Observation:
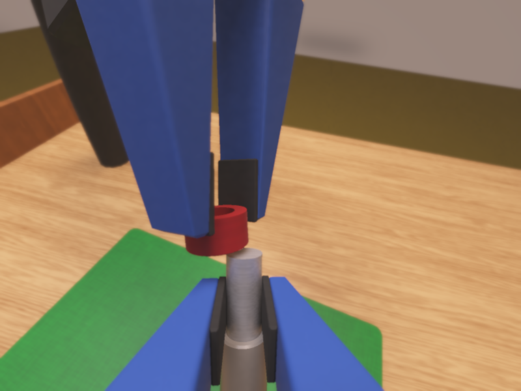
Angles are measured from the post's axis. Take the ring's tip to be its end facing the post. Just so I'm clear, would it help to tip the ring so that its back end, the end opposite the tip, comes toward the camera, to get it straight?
No
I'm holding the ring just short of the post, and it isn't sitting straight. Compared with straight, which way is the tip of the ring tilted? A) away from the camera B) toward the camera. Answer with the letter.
A
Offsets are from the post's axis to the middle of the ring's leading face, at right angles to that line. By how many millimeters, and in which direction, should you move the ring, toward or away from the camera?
4 mm toward the camera
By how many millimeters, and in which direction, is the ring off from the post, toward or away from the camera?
4 mm away from the camera
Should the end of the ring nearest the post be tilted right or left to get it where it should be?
left
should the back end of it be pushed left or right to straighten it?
right
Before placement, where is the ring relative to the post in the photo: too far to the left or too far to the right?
It's too far to the left.
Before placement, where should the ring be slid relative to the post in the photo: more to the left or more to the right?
It should be slid more to the right.
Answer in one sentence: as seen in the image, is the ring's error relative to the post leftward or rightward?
Its error is leftward.
